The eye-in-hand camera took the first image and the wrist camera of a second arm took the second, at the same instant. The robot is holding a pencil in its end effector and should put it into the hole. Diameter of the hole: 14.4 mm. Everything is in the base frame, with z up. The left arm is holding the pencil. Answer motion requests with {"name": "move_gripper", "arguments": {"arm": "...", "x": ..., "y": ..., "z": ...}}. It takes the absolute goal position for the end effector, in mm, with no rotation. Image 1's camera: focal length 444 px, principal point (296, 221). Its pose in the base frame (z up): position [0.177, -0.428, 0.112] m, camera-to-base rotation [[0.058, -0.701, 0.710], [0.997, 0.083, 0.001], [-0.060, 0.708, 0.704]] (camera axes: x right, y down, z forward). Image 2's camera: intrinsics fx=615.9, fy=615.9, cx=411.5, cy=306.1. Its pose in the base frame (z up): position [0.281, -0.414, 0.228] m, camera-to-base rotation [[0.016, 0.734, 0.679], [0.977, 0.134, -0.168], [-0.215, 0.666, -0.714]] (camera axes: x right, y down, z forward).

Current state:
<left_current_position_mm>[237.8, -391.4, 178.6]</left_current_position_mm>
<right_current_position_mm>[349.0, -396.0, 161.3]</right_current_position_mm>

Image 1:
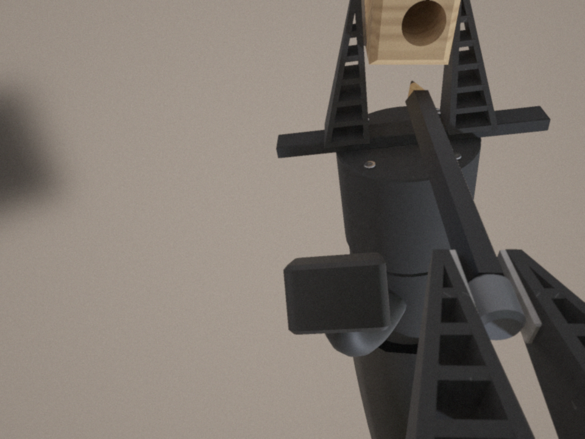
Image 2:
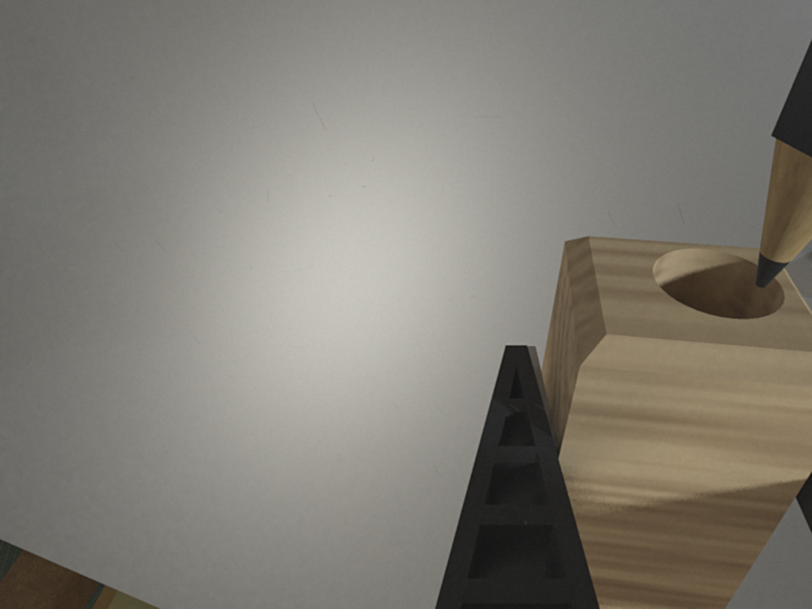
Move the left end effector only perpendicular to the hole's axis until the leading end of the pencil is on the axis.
{"name": "move_gripper", "arguments": {"arm": "left", "x": 239.3, "y": -389.6, "z": 162.9}}
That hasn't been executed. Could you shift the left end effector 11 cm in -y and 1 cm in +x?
{"name": "move_gripper", "arguments": {"arm": "left", "x": 247.8, "y": -501.4, "z": 178.6}}
